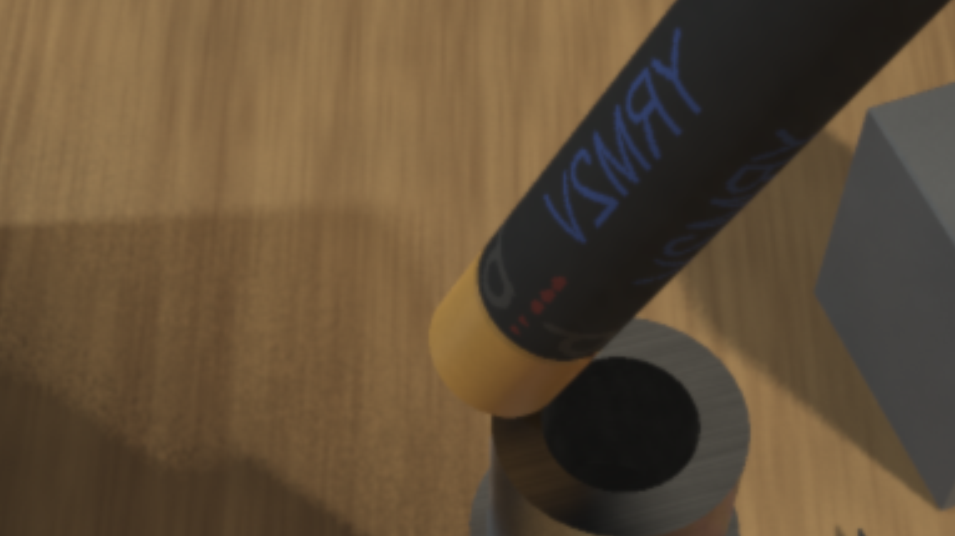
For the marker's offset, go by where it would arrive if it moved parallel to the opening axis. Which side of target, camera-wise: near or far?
Far.
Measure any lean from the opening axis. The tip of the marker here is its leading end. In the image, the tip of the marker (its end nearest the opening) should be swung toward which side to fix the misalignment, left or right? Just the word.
right
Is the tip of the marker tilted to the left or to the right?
The tip is tilted to the left.
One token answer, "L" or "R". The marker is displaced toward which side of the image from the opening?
L
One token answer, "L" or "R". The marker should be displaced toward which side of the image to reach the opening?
R
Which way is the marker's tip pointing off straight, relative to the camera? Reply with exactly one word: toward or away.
away
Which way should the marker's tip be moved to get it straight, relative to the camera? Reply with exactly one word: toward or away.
toward
